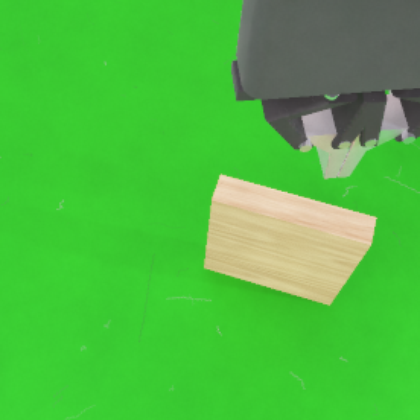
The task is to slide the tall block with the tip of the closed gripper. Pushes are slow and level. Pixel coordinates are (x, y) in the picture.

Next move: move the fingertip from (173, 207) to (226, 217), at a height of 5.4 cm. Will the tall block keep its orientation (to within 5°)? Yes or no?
Yes

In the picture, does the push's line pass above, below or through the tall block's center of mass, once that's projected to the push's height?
Through it

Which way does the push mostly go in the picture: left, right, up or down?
right
